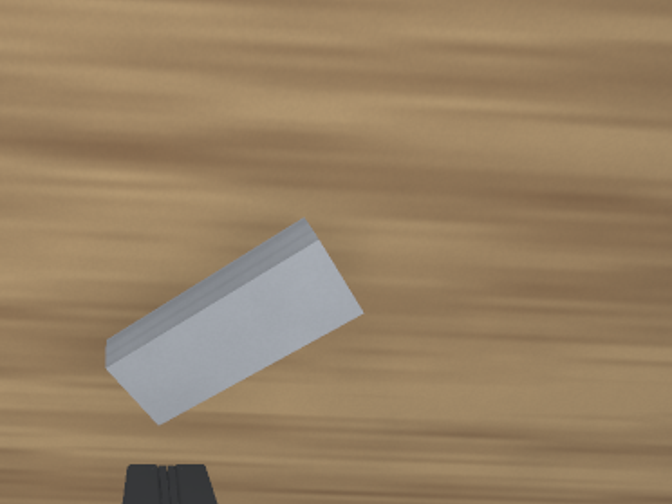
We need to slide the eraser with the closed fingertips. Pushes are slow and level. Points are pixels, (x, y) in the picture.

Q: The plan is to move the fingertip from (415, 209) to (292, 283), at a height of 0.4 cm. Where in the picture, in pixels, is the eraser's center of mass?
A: (227, 327)

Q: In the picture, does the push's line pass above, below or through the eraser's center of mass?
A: Through it

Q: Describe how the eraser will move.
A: It slides along with almost no turn.
